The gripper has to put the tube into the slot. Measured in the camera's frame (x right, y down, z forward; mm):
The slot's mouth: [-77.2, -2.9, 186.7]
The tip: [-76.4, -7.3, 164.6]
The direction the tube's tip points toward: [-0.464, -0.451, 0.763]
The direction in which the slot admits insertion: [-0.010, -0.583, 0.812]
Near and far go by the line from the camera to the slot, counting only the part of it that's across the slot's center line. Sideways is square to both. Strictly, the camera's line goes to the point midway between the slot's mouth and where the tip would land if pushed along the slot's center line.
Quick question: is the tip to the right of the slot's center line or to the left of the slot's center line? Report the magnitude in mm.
left, 9 mm
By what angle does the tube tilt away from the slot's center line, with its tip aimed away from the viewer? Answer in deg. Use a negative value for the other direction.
21
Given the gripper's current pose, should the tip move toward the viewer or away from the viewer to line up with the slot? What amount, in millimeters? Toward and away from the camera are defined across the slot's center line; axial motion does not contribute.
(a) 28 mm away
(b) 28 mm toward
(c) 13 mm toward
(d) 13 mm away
d
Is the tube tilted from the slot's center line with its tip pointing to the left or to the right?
left
